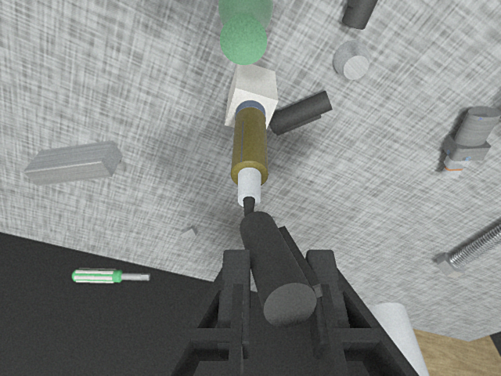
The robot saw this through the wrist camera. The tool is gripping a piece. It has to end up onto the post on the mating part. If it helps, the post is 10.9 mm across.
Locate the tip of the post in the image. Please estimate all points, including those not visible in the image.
[248, 218]

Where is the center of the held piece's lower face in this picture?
[257, 227]

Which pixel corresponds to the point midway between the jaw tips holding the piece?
[277, 260]

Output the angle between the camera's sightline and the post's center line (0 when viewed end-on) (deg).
51

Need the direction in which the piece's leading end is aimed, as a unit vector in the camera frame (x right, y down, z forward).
[-0.19, -0.34, 0.92]

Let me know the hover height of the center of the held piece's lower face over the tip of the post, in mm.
5

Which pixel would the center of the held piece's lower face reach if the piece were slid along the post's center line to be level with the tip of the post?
[257, 217]

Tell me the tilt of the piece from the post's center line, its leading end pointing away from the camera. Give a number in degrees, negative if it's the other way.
25

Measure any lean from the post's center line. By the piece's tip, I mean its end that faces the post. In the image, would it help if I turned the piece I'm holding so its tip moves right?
Yes

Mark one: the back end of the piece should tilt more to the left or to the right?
left

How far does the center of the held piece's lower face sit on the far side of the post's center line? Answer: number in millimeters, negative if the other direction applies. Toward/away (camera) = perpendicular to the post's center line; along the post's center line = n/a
-1
